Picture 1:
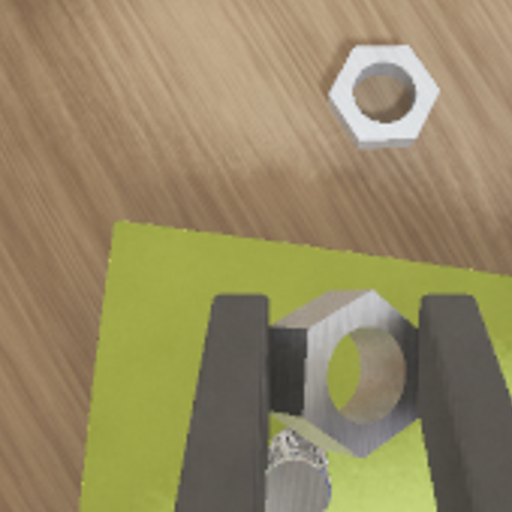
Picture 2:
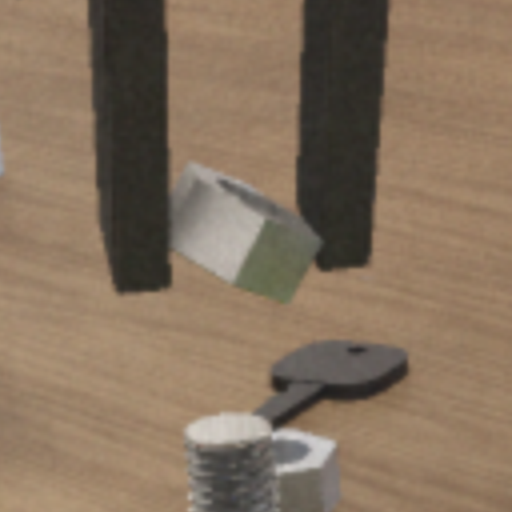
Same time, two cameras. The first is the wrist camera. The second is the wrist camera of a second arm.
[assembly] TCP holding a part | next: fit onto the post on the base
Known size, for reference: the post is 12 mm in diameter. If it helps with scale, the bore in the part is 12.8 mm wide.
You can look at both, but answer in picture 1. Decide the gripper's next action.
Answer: Swing the part's rear end 33° to the left, pivoting on its leading end. Move the part 4.3 mm to the left and 21.1 mm toward the bottom of the picture. Then guide it straight on.
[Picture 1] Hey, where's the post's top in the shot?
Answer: (294, 493)
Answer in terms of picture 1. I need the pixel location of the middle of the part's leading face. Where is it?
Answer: (323, 369)
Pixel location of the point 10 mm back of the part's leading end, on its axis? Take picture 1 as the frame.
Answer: (366, 374)
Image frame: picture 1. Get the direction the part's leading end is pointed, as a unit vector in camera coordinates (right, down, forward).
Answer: [-0.54, -0.03, 0.84]
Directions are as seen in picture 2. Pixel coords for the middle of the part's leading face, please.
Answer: (221, 265)
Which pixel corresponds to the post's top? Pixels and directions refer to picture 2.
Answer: (227, 428)
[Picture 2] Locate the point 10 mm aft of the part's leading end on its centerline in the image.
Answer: (254, 201)
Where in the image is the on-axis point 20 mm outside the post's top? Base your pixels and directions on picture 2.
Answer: (213, 282)
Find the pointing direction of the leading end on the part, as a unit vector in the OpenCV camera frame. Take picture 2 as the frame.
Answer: [-0.49, 0.85, 0.20]
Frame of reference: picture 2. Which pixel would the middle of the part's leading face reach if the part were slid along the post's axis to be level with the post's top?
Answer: (231, 374)
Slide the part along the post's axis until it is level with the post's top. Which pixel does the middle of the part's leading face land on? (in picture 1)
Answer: (321, 361)
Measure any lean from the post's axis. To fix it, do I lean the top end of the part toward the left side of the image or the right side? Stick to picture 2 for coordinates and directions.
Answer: Left side
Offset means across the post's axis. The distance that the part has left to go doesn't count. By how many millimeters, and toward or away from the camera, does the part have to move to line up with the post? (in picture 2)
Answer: 21.5 mm toward the camera.
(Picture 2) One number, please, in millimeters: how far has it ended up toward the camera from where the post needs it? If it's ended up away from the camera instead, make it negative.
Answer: -21.5 mm
